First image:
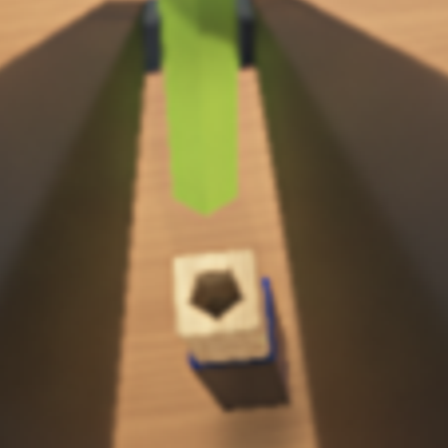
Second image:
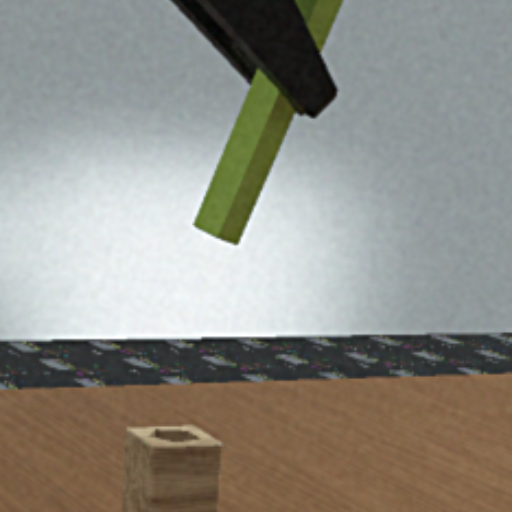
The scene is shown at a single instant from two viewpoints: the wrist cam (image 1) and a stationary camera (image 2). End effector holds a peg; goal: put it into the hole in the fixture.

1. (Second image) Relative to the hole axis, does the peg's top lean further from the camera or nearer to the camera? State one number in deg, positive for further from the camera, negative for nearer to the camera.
1
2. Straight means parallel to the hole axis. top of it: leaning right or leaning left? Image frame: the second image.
right
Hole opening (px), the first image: (215, 292)
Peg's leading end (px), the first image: (205, 191)
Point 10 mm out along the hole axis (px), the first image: (209, 279)
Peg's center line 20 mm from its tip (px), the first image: (202, 109)
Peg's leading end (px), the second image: (214, 235)
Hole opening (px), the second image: (174, 435)
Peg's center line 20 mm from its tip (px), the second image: (251, 148)
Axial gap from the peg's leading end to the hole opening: 46.0 mm
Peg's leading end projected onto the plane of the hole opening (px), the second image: (200, 439)
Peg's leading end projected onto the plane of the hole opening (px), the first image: (234, 269)
